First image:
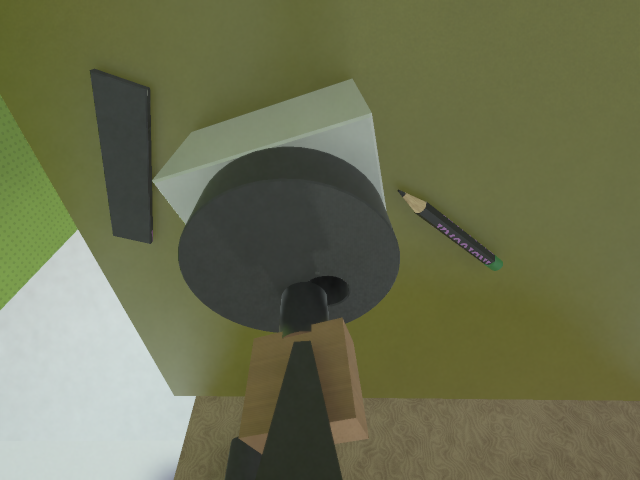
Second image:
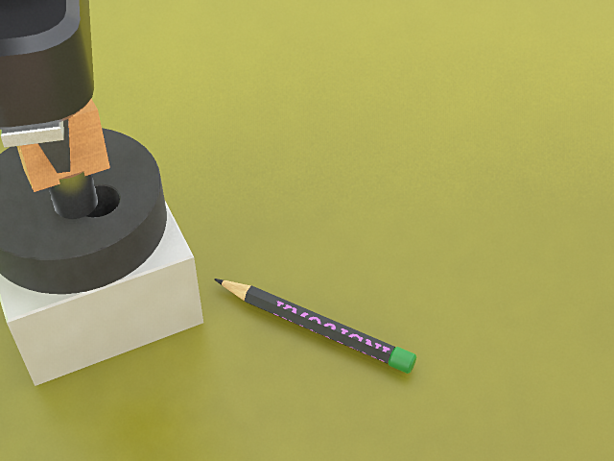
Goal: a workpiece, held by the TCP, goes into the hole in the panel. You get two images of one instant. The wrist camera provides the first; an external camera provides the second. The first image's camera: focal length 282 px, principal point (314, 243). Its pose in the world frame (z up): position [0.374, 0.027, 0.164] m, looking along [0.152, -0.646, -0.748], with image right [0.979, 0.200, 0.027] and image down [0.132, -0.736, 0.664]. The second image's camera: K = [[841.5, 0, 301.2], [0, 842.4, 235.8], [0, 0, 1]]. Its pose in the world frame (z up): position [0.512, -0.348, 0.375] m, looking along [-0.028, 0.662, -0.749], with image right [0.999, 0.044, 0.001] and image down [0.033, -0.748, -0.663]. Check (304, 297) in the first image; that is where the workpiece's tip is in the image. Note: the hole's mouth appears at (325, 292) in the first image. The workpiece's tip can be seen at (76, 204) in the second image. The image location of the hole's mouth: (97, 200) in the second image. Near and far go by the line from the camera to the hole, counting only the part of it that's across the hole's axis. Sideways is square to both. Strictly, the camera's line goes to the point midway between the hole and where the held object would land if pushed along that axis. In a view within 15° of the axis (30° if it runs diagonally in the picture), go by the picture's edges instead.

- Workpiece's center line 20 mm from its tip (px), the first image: (304, 335)
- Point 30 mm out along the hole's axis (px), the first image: (330, 356)
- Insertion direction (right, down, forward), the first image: [-0.03, -0.66, 0.75]
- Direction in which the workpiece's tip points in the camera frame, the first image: [-0.03, -0.61, 0.79]
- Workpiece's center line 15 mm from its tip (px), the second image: (70, 181)
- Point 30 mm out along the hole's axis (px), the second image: (85, 154)
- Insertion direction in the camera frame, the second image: [0.00, 0.66, 0.75]
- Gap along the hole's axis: 0.7 mm
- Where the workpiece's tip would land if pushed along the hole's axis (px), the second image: (76, 205)
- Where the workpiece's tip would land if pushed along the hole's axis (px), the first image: (304, 295)
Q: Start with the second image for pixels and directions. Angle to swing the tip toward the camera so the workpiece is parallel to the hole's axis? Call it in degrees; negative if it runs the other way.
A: -4
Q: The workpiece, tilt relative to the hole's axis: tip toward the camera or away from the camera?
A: Toward
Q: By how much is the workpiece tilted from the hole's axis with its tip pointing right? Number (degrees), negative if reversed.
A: -1
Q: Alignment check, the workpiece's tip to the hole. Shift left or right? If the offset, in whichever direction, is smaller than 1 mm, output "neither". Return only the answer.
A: Right
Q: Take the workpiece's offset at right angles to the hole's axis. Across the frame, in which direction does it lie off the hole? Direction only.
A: left
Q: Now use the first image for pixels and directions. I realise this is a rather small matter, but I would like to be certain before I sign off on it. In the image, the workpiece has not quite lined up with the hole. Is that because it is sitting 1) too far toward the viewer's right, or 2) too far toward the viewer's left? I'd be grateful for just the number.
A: 2
